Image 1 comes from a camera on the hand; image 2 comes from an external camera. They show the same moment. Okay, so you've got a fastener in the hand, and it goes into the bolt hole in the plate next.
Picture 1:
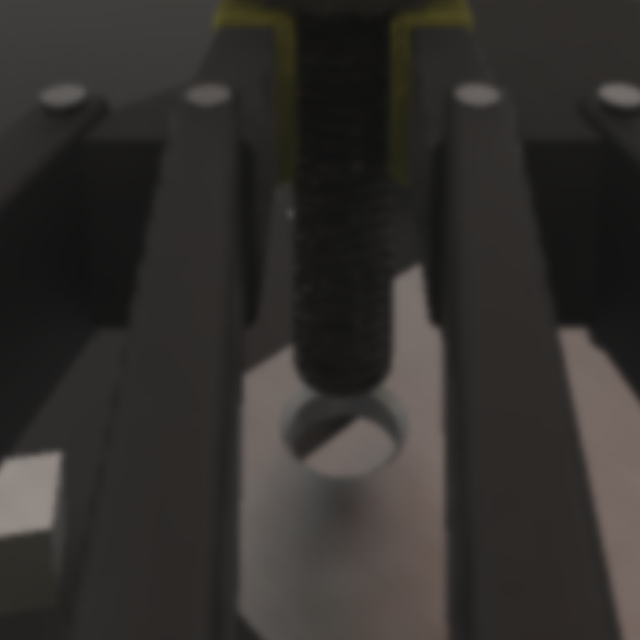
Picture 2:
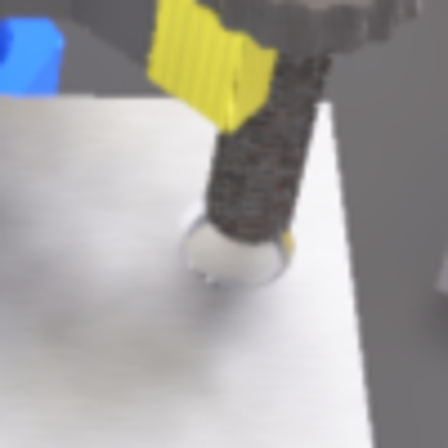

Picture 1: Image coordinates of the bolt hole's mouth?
[344, 423]

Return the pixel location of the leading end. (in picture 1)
[343, 363]

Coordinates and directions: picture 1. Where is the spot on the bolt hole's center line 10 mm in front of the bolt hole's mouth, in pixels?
[344, 367]

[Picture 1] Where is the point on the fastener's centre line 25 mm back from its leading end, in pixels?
[343, 219]

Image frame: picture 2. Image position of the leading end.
[248, 210]

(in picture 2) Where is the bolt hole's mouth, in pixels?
[236, 240]

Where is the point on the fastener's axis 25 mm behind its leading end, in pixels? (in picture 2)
[267, 121]

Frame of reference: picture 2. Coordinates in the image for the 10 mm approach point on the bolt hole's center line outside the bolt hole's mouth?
[243, 207]

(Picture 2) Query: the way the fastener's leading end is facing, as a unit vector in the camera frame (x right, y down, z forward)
[0.02, 0.67, 0.74]

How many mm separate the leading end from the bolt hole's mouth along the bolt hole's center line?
10.0 mm

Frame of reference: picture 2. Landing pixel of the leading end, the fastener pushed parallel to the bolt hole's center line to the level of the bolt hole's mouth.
[241, 243]

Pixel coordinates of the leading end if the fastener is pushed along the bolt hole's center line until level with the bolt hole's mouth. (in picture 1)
[343, 418]

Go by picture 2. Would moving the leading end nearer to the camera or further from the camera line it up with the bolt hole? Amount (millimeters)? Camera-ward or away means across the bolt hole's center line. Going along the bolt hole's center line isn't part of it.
0.4 mm further
